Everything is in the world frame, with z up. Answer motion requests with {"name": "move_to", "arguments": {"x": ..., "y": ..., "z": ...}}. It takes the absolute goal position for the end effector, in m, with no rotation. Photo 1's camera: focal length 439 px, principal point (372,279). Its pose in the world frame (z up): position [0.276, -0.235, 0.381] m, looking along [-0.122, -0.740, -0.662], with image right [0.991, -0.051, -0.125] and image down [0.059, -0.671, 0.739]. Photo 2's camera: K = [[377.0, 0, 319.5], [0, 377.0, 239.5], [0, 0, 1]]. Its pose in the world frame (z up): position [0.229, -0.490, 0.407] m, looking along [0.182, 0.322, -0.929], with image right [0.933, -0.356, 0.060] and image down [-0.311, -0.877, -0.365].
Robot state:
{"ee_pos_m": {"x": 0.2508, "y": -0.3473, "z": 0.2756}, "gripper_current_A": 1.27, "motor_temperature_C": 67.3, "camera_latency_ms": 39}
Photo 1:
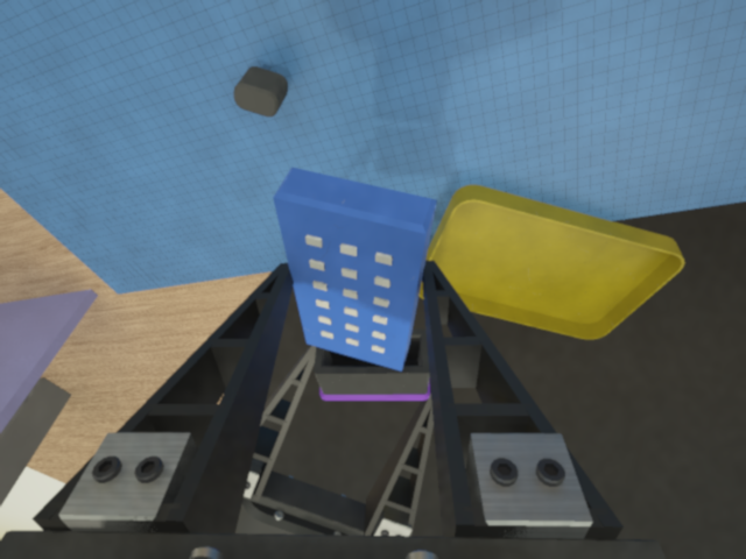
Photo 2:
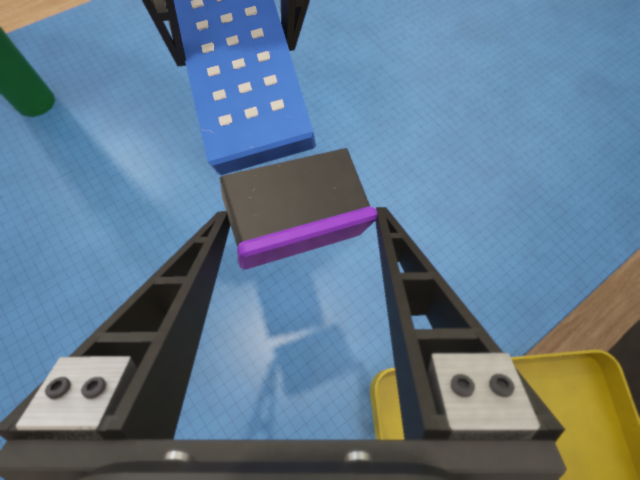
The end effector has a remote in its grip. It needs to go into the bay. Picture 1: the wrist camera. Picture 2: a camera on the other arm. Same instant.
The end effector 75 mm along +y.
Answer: {"name": "move_to", "arguments": {"x": 0.2508, "y": -0.2723, "z": 0.2756}}
